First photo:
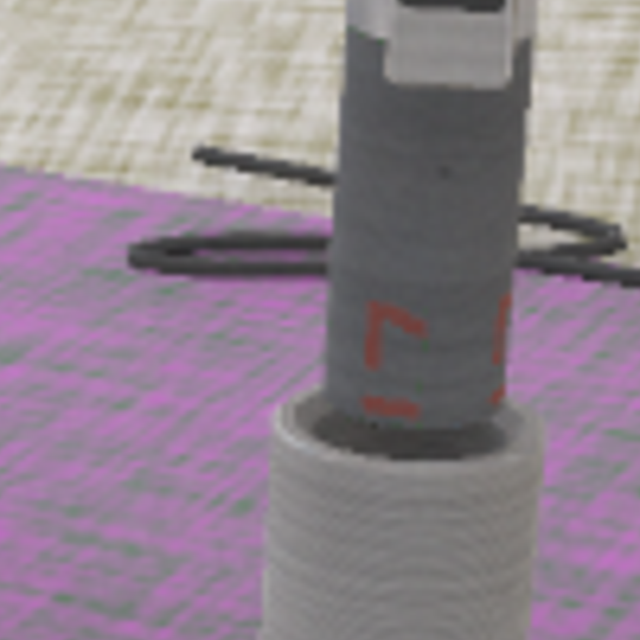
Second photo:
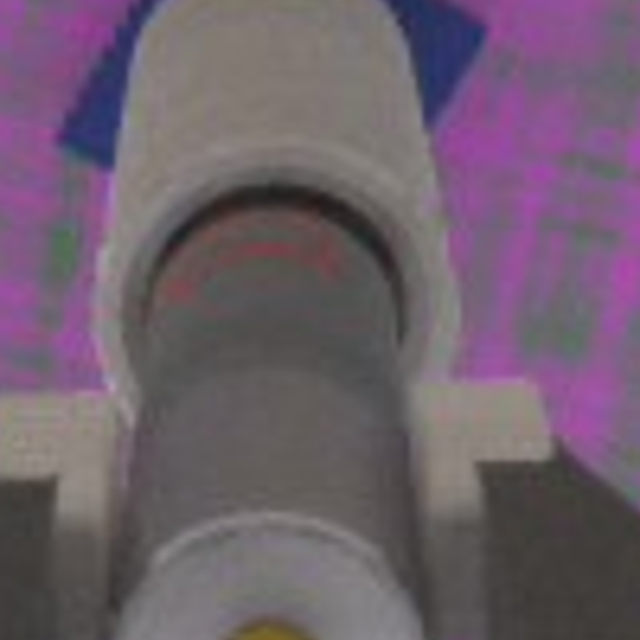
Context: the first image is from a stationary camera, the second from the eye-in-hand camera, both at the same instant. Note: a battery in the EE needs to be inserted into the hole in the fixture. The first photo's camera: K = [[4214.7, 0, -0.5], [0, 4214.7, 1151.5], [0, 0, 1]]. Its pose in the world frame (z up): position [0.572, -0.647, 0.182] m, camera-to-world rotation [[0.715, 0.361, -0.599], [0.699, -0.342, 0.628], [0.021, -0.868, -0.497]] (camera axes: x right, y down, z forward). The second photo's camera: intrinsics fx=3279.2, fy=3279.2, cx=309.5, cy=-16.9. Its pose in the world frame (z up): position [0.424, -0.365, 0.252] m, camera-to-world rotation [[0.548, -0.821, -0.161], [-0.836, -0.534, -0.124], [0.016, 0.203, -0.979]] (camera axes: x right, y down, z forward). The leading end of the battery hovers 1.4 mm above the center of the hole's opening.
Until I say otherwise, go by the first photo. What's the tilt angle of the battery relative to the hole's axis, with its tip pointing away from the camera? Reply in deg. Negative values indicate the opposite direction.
-0.5
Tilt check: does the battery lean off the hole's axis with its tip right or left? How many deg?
0.2° left
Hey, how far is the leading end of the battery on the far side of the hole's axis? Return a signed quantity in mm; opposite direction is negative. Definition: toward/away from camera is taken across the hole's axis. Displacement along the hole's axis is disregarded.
+0.2
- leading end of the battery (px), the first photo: (412, 402)
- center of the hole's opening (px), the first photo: (409, 420)
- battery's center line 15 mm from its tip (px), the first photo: (426, 214)
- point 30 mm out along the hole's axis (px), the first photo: (437, 38)
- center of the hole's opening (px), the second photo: (276, 317)
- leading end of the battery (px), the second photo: (272, 324)
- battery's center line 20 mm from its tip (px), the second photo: (271, 439)
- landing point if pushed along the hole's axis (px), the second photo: (272, 316)
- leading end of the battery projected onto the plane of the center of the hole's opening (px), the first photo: (410, 419)
